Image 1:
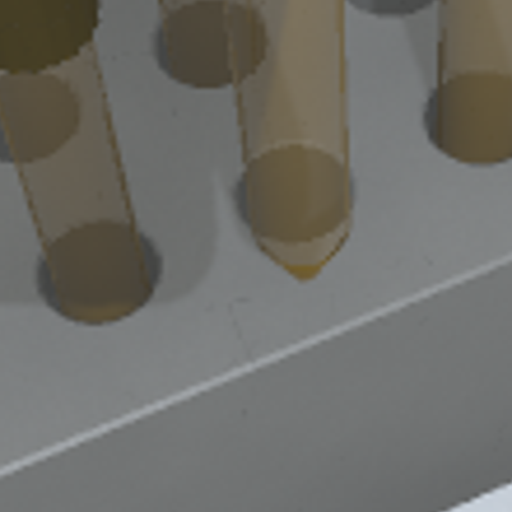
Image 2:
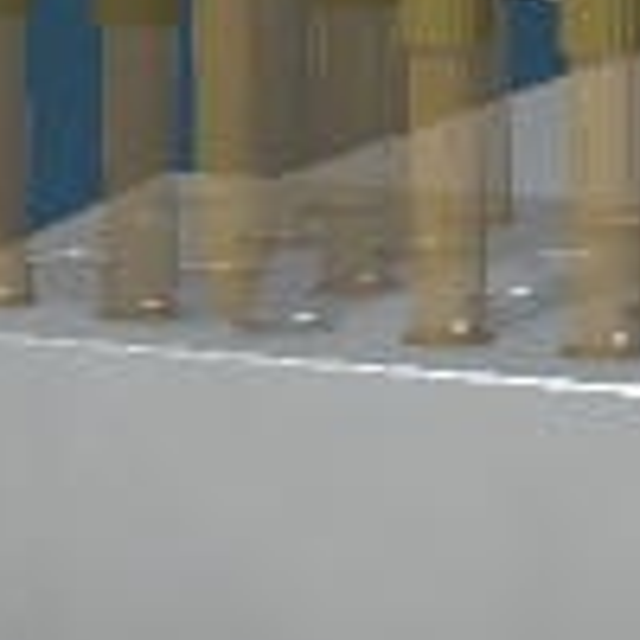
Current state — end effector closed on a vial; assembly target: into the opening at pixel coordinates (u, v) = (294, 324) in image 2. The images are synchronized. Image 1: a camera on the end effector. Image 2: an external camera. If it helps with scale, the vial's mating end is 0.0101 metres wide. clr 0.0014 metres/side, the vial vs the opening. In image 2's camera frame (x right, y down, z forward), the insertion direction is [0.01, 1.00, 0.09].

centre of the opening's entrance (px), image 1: [293, 190]
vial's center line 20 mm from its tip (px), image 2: [232, 178]

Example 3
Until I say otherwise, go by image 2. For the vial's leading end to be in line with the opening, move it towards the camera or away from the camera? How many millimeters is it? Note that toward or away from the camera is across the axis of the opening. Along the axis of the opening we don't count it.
8.8 mm away

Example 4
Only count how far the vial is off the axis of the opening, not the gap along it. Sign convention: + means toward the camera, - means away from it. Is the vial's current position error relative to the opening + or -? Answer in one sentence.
The error is +.
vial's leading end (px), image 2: [234, 324]
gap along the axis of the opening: 2.4 mm
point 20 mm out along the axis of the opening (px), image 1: [283, 74]
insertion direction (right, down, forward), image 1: [0.02, 0.43, 0.90]

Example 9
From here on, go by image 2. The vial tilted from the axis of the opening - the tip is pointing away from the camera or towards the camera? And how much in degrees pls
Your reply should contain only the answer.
0.3° away
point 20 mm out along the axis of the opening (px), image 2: [292, 181]
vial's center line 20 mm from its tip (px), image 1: [296, 158]
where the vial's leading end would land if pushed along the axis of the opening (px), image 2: [235, 341]
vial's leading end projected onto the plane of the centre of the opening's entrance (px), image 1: [305, 283]
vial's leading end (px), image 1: [304, 271]
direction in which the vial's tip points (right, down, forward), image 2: [0.01, 1.00, 0.09]
